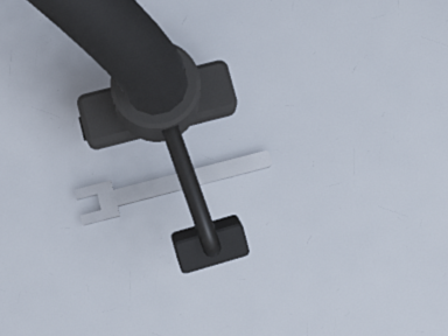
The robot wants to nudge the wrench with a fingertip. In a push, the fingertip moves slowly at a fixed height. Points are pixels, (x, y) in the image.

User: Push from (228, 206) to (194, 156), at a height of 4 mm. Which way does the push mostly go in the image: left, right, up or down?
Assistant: up

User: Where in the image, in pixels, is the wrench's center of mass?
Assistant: (166, 185)

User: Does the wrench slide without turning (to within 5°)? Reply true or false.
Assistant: false
